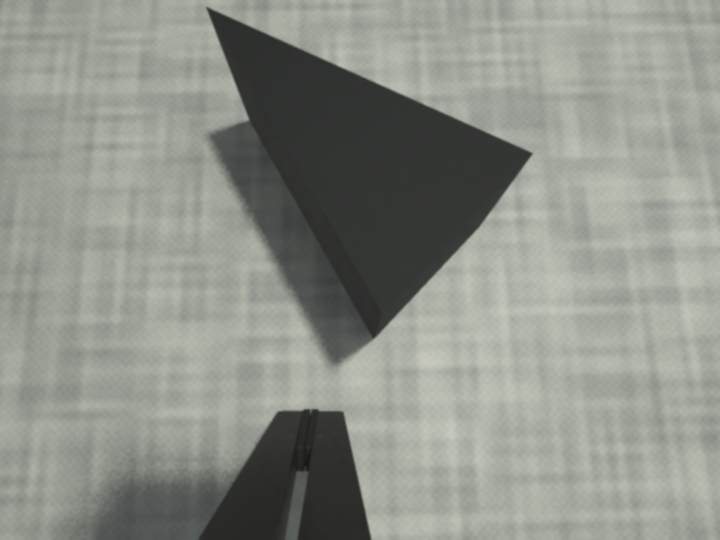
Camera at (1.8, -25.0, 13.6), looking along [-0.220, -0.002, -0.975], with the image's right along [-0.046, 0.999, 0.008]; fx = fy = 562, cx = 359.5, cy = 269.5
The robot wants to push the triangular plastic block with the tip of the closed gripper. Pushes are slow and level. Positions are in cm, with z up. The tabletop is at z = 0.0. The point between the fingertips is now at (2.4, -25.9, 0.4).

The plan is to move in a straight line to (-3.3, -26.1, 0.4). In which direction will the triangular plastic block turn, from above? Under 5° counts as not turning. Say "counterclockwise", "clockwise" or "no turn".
clockwise
